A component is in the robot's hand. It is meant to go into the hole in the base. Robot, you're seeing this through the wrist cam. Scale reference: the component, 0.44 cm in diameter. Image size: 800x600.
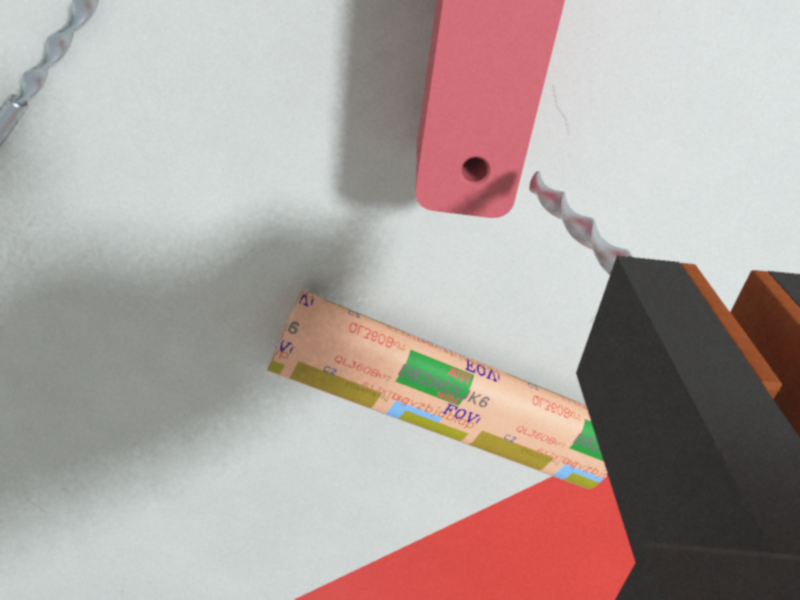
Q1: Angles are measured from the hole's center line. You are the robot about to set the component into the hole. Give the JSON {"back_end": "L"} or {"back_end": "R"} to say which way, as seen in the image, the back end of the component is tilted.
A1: {"back_end": "R"}
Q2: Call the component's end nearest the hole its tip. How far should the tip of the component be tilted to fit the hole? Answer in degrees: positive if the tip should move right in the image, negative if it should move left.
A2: +13°
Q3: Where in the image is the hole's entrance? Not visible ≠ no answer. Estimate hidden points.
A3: (474, 170)
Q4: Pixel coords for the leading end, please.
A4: (535, 181)
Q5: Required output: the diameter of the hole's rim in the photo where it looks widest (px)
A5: 27
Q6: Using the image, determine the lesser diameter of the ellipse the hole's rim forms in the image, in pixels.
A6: 24
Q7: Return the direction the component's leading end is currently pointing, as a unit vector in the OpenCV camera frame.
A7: [-0.20, -0.53, 0.82]
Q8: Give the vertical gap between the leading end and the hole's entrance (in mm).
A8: 5.3
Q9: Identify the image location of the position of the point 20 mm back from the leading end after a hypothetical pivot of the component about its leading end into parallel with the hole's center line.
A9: (554, 232)
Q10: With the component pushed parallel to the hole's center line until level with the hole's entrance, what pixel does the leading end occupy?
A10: (530, 170)
